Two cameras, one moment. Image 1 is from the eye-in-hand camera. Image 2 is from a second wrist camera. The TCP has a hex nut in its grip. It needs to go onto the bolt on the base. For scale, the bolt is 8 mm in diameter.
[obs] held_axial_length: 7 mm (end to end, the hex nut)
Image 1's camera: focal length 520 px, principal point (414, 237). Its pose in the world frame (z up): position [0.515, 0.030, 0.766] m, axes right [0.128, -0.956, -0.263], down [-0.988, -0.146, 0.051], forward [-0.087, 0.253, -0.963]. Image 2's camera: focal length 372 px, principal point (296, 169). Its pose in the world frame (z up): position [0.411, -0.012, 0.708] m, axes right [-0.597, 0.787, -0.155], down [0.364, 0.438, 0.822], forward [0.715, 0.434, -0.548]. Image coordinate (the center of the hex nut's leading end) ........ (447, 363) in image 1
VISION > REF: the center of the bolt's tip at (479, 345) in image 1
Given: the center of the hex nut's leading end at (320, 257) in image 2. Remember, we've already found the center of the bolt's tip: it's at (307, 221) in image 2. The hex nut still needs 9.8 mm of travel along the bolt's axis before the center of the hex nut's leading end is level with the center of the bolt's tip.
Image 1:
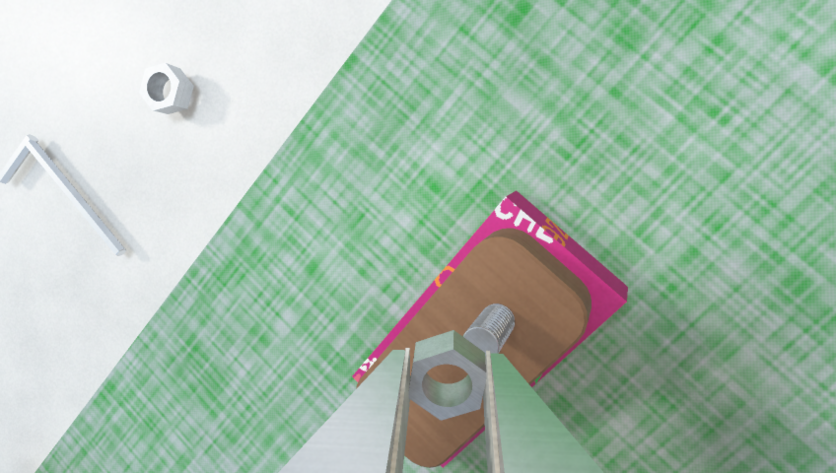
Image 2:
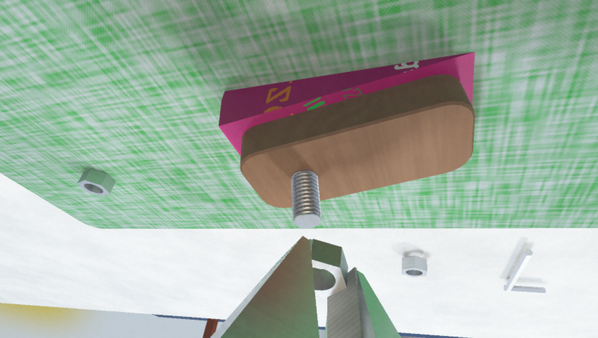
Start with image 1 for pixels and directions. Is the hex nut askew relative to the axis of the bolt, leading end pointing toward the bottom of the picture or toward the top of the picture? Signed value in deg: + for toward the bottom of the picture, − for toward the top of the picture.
-7
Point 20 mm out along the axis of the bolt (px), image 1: (446, 392)
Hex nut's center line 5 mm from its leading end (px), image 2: (318, 273)
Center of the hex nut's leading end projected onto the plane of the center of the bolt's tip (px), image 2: (317, 224)
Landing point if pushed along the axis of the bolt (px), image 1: (463, 343)
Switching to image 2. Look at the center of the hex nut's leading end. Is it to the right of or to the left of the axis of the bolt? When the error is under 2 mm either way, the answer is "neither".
Right
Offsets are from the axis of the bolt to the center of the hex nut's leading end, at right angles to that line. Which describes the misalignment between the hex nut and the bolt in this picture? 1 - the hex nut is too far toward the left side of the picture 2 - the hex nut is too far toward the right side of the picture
2
